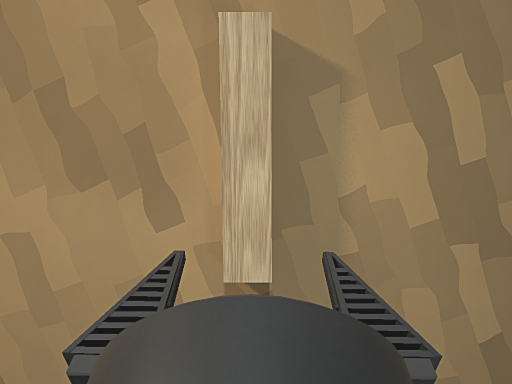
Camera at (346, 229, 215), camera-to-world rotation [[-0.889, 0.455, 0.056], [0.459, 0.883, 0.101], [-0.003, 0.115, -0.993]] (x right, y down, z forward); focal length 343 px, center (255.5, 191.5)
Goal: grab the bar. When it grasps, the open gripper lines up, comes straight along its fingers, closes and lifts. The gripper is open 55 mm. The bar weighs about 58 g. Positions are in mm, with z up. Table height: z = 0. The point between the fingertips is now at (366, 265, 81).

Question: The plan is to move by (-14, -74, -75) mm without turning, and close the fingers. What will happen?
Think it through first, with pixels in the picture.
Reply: Open fingertips: (172, 98) and (265, 99)
Their height above the table: 7 mm
Way in: a finger hits the bar at (267, 114).
Answer: A finger hits the bar on the way in.
